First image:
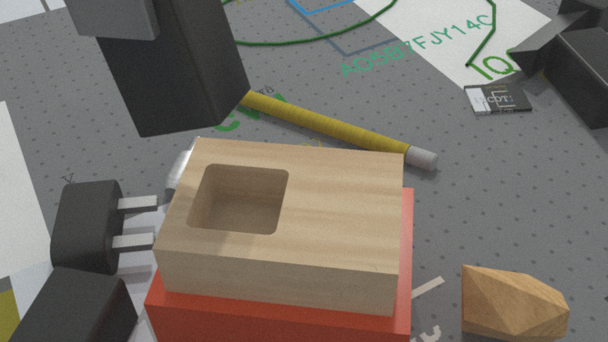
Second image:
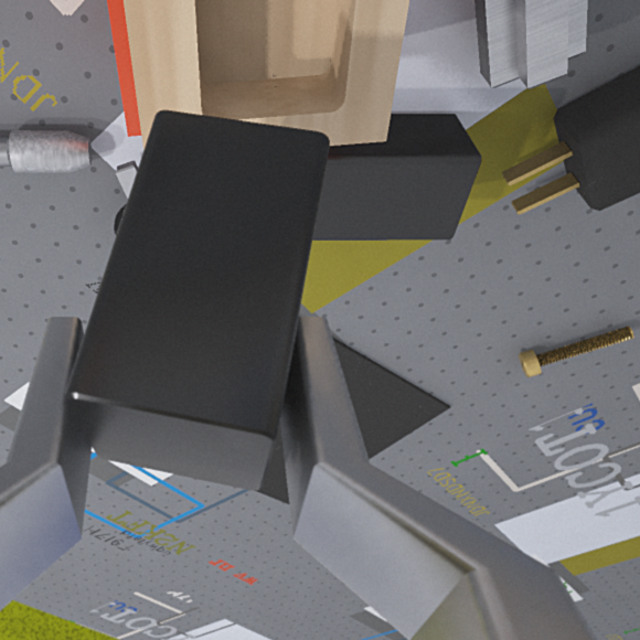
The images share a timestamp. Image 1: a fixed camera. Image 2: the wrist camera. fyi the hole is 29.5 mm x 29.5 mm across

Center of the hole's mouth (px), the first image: (239, 197)
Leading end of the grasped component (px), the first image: (197, 112)
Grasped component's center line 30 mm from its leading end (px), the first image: (161, 19)
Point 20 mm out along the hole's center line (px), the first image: (232, 153)
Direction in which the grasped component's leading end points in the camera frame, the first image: [0.27, 0.86, 0.44]
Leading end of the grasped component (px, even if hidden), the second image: (238, 181)
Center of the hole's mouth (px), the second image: (274, 41)
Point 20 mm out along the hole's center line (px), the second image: (286, 86)
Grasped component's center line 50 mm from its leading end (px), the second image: (174, 441)
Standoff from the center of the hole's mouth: 27.8 mm
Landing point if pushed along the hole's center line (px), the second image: (229, 109)
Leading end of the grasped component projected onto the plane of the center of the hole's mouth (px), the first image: (209, 175)
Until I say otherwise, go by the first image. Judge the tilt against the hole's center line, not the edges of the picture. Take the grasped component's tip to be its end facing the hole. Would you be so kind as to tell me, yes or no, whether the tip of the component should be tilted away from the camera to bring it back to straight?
Yes
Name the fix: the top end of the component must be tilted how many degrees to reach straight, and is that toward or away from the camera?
20 degrees toward the camera
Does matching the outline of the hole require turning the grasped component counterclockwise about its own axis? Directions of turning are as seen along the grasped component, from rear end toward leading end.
Yes
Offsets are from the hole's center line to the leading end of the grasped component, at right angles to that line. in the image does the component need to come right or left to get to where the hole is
right
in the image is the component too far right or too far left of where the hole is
too far left
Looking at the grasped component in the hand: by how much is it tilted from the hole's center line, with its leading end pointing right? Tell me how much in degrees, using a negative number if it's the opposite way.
11
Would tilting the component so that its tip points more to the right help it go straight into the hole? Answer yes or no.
no
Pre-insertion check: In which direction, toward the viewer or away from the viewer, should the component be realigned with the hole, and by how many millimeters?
Toward the viewer, 12.7 mm
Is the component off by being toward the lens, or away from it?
Away from the lens, 12.7 mm.
